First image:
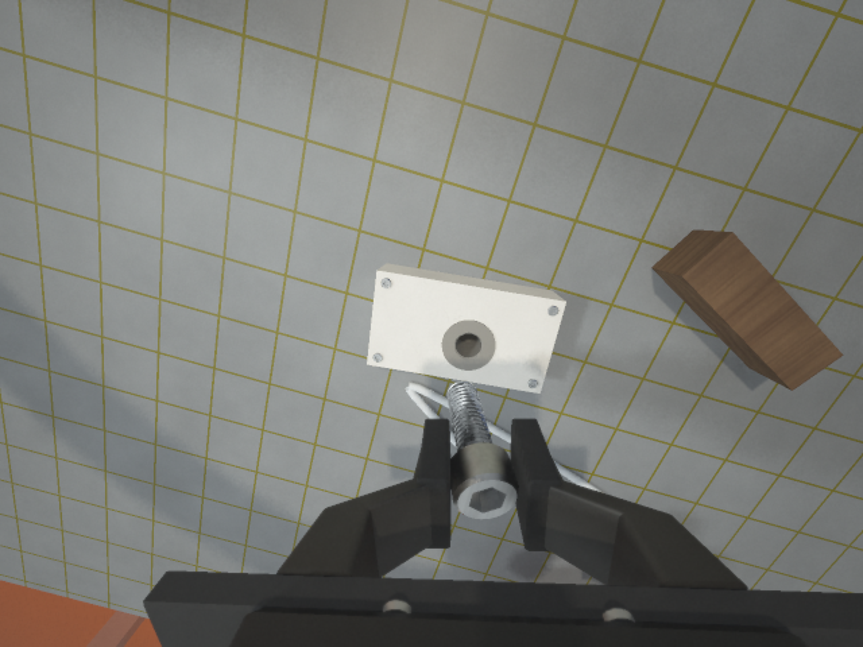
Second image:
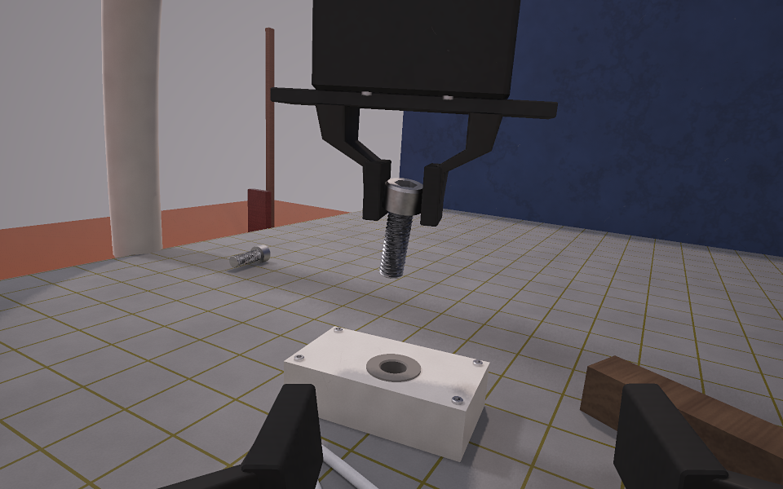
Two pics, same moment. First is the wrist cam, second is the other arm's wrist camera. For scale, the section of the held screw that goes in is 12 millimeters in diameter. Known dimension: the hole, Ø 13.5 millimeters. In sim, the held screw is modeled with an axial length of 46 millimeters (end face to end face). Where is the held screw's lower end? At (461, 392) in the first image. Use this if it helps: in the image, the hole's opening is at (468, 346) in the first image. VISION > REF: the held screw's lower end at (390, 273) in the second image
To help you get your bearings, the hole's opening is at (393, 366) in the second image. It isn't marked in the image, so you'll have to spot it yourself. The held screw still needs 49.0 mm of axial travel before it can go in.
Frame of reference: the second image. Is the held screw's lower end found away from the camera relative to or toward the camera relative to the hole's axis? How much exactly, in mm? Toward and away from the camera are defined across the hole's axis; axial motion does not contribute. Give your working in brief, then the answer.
The second image: tip at (390, 273), hole at (393, 366)
The first image: tip at (461, 392), hole at (468, 346)
Let g be the gap along the axis, d the offset away from the second image's camera, and s the offset to the right in the second image
s ≈ -4.5 mm
In the second image it looks 43.8 mm out along the axis: 0.89 g + 0.46 d = 43.8
In the first image it looks 17.5 mm out along the axis: 0.37 g - 0.93 d - 0.08 s = 17.5
Solving: g = 48.7 mm, d = 1.0 mm
So: 1.0 mm away
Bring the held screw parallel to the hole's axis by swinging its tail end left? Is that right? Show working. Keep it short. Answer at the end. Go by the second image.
Tip at (390, 273)
30 mm back along its center line: (400, 216)
If it were straight, that would be at (394, 212)
The difference has a component of 6.0 px right
At about 2.15 px/mm, that's 6.0 / 2.15 = 2.8 mm
Its tail end leans asin(2.8 / 30) = 5° that way, so its tip points left
So: yes
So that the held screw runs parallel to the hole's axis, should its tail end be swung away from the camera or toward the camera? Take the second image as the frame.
away
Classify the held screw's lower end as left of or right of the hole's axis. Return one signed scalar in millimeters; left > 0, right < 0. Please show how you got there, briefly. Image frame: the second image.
Tip at (390, 273), hole at (393, 366)
Gap along the axis ≈ 49.0 mm
Pushed straight in, it lands at (385, 364)
Its miss has a component of 8.7 px left
Scale that way ≈ 1.95 px/mm
Offset = 8.7 / 1.95 = 4.5 mm
So: 4.5
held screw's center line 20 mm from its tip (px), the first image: (470, 430)
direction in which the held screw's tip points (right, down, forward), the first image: [-0.07, -0.46, 0.89]
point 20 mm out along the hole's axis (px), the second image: (396, 329)
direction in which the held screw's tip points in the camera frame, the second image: [-0.15, 0.89, 0.43]
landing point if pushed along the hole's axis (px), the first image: (459, 346)
